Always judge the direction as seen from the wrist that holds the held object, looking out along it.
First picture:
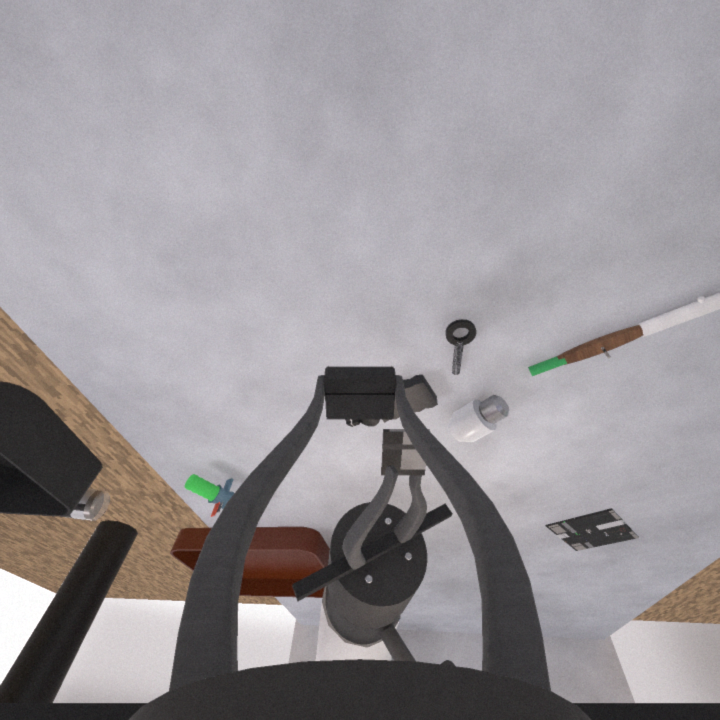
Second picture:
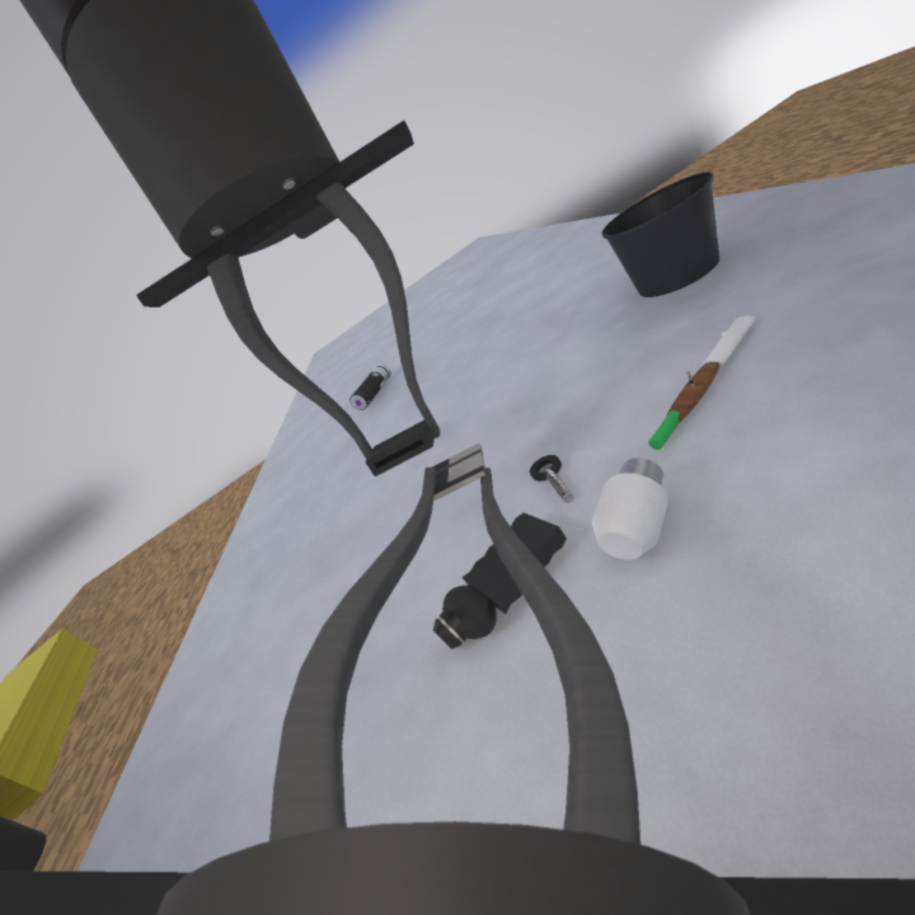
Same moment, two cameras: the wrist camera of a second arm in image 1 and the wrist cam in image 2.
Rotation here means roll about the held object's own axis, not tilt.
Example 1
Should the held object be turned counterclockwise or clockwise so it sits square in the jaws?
clockwise
